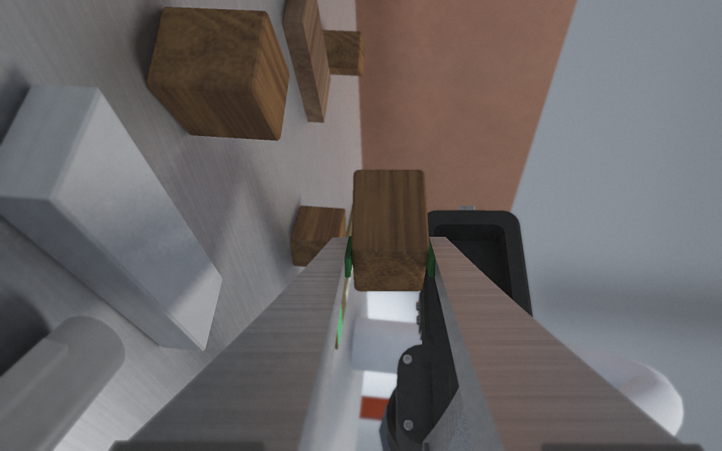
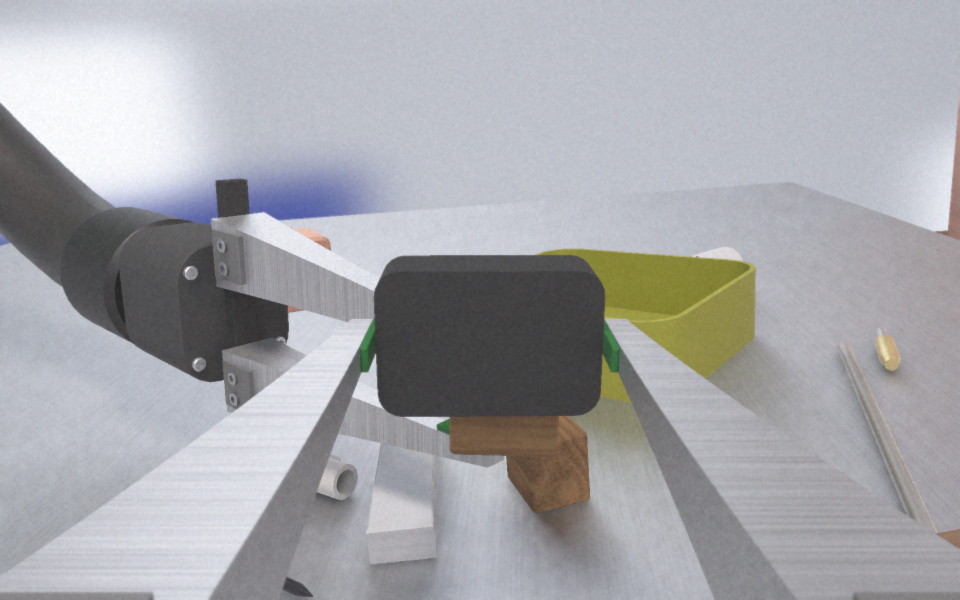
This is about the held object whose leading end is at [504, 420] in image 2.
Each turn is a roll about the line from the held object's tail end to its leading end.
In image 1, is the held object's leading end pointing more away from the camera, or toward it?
Away

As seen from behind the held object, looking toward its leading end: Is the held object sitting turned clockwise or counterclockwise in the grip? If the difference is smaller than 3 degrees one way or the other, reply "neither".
neither

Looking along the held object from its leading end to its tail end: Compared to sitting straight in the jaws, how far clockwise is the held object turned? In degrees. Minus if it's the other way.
0.0
